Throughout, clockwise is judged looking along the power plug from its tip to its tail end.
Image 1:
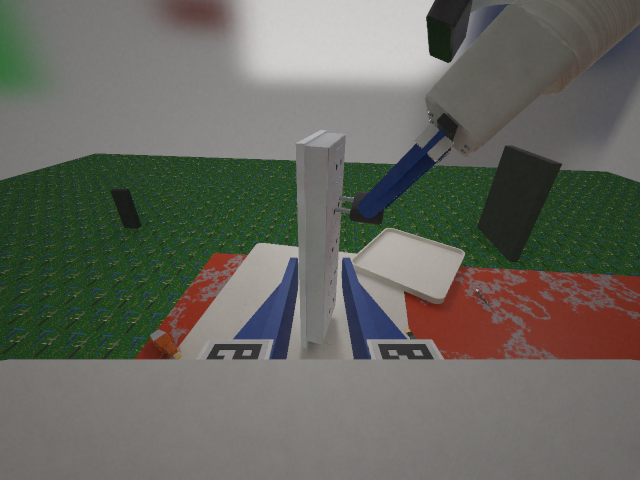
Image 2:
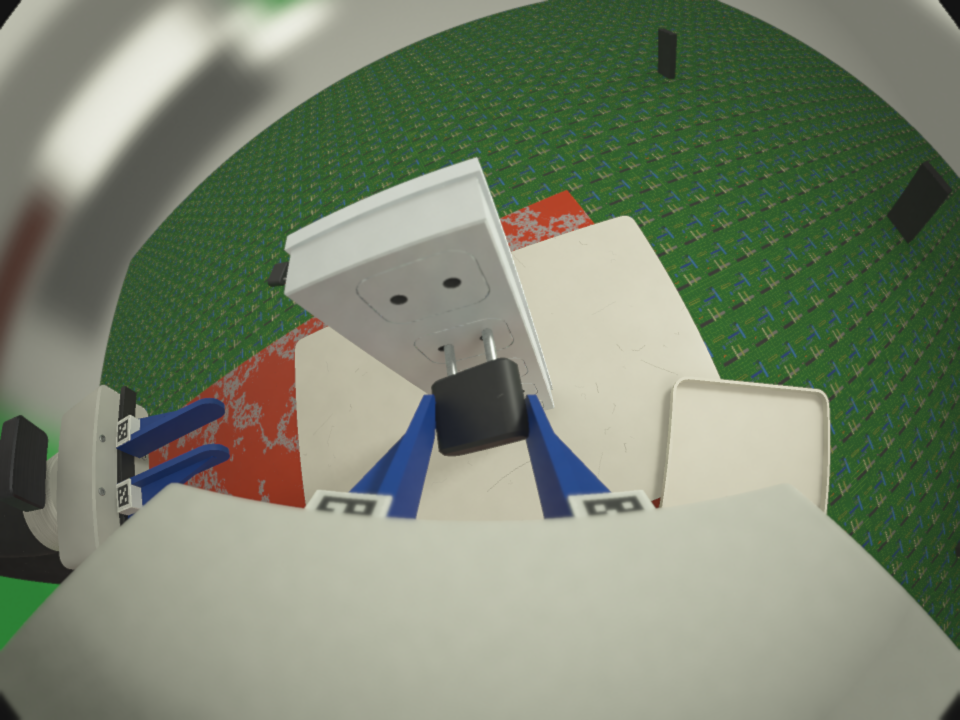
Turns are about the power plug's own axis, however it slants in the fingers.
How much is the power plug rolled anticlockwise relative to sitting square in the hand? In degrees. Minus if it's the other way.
-30

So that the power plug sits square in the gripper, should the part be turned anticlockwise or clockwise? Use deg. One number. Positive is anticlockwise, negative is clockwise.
+30
